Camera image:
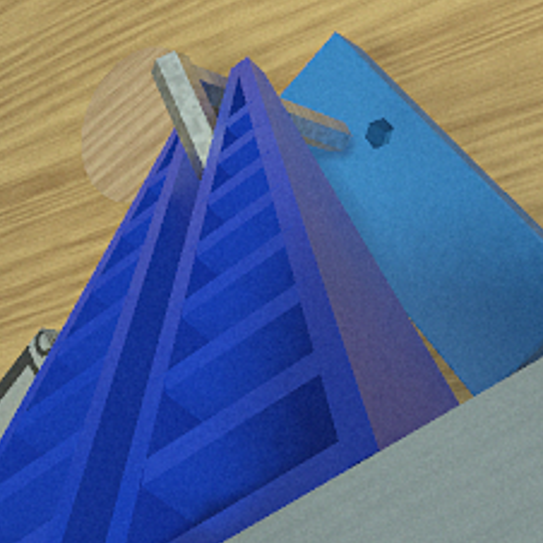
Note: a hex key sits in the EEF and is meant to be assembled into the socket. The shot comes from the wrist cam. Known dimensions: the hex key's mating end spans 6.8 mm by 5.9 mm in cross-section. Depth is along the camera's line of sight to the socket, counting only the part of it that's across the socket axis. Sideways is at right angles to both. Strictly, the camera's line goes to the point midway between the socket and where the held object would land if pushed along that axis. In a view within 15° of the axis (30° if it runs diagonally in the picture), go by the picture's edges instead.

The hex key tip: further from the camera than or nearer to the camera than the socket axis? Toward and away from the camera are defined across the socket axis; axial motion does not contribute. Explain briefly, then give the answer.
Tip at [338, 137], socket at [379, 133]
Gap along the axis ≈ 11.8 mm
Pushed straight in, it lands at [365, 150]
Its miss has a component of 3.8 px further from the camera
Scale that way ≈ 3.9 px/mm
Offset = 3.8 / 3.9 = 1.0 mm
So: further
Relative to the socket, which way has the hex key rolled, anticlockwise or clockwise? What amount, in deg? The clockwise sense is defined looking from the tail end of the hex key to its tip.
clockwise, 13°
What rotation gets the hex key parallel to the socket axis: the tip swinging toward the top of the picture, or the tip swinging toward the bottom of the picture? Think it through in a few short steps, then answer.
Tip at [338, 137]
50 mm back along its center line: [187, 83]
If it were straight, that would be at [190, 65]
The difference has a component of 17.6 px toward the bottom of the picture
At about 5.91 px/mm, that's 17.6 / 5.91 = 3.0 mm
Its tail end leans asin(3.0 / 50) = 3° that way, so its tip points toward the top of the picture
So: down
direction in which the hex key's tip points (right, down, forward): [0.58, 0.21, 0.79]
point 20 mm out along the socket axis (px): [332, 108]
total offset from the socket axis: 4.8 mm
